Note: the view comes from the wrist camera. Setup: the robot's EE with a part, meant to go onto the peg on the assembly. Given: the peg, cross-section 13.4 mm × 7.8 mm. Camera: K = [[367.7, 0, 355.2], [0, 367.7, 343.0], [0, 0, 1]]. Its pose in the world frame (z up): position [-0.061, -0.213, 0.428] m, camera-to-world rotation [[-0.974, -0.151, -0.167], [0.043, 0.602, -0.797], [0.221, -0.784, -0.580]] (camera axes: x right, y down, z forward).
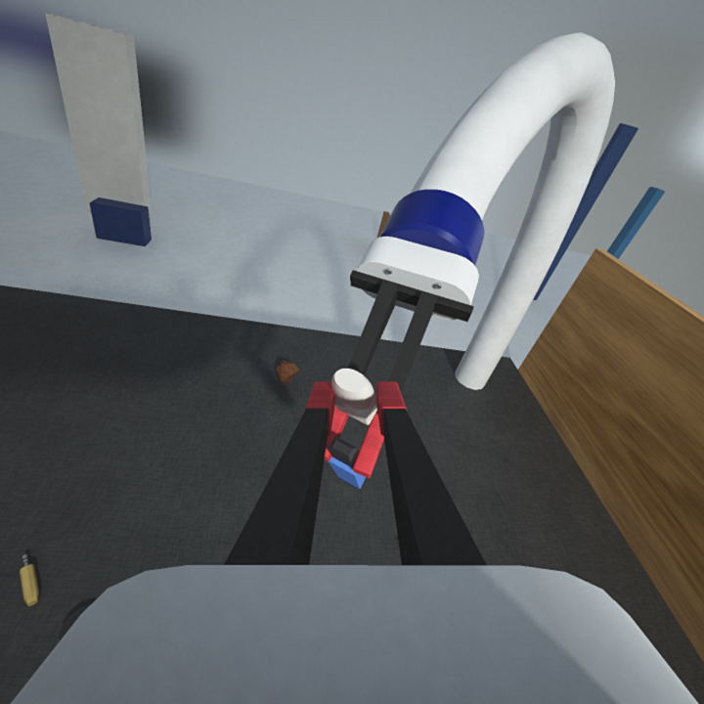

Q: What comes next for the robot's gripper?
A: Swing the part's back end 4.5 degrees to the right and 2.8 degrees toward the bottom of the picture, pivoting on its leading end. Move the part 8.7 mm to the left and 18.4 mm toward the bottom of the picture. Then slide it straight on.
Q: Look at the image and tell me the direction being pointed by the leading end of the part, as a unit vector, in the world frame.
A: [-0.33, -0.40, -0.86]
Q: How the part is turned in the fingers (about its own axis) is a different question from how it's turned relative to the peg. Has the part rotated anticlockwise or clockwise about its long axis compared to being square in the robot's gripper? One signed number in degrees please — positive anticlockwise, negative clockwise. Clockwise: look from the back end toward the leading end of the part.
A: -29.7
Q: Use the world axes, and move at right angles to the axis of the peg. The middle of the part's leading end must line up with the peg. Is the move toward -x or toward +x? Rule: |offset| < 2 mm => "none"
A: +x
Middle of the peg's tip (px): (342, 447)
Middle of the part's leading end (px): (358, 406)
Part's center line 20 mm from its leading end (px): (353, 391)
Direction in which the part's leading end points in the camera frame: [0.12, 0.48, 0.87]
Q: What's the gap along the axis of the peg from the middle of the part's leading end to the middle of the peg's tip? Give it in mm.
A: Can't tell exactly from nearly end-on: about 0 to 18 mm. A look from the side would help.
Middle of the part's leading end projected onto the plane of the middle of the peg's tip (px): (359, 412)
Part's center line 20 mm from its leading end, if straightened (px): (357, 393)
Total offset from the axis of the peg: 20.4 mm
